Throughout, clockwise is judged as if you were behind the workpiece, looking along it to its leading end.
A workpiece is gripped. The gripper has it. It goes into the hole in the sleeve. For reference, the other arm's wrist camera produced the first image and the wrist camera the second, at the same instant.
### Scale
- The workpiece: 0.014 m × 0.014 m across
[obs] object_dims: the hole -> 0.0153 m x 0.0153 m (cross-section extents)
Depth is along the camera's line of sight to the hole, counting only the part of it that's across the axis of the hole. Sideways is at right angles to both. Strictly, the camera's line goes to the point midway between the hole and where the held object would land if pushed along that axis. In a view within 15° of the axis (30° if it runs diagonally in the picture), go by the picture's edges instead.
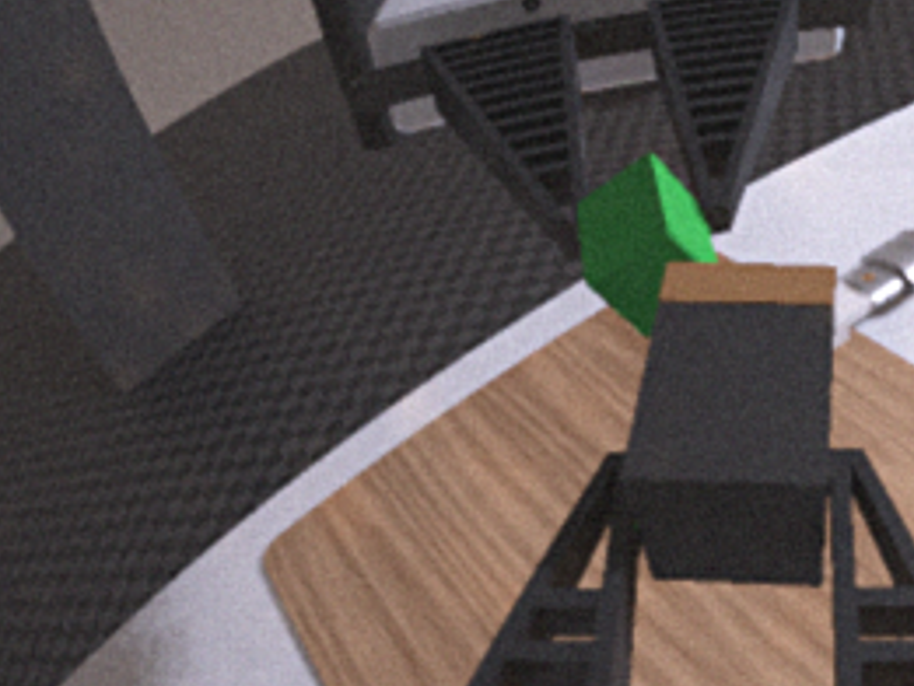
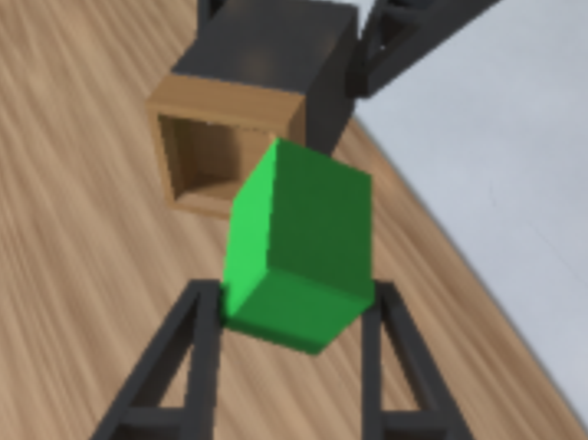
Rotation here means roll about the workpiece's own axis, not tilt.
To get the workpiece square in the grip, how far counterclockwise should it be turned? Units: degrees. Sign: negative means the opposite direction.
30
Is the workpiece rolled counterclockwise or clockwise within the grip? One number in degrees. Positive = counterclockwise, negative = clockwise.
-30
